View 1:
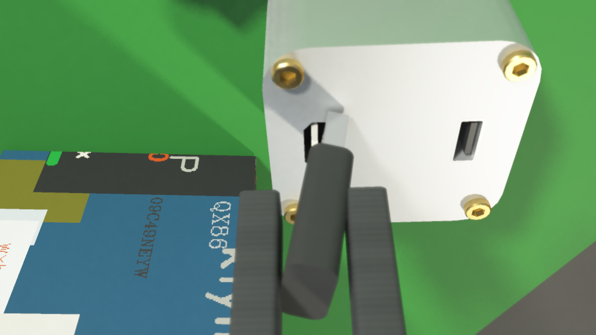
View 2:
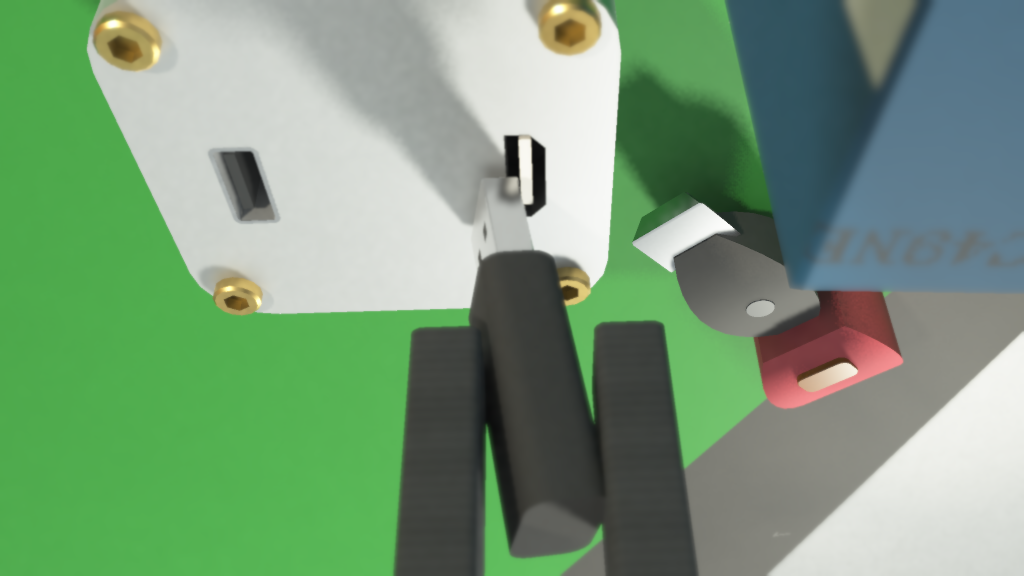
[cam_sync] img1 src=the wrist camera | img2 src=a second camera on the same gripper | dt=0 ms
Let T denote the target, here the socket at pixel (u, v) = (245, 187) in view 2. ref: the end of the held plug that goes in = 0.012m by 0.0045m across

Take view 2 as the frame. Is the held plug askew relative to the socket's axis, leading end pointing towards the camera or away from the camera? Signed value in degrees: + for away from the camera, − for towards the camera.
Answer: -1

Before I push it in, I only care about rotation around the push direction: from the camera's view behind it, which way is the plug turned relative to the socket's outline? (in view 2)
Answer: Clockwise

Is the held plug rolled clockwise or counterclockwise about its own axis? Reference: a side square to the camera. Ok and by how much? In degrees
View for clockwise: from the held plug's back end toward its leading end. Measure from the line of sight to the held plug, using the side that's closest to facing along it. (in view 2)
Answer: Clockwise, 15 degrees

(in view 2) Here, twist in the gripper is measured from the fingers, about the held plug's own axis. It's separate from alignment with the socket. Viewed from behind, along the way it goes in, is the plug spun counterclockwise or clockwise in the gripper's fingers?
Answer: clockwise

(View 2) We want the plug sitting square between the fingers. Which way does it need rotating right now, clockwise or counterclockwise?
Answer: It needs rotating counterclockwise, by 10°.

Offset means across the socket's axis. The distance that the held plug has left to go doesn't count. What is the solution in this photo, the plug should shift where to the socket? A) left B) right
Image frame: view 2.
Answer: A

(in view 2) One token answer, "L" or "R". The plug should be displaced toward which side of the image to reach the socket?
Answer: L
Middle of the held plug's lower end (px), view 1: (333, 133)
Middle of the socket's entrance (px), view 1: (467, 141)
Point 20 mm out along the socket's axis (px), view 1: (488, 210)
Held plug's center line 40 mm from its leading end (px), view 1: (308, 283)
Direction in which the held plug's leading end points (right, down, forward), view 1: [0.15, -0.68, 0.72]
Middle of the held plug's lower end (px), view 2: (493, 208)
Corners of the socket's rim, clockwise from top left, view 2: (211, 151), (252, 150), (276, 219), (239, 220)
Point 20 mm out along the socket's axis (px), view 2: (217, 320)
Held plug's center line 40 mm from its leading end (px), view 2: (555, 510)
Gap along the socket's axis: 0.08 cm
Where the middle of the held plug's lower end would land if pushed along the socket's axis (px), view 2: (493, 203)
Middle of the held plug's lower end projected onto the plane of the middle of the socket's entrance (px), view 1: (333, 130)

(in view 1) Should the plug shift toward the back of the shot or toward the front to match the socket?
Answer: Toward the back
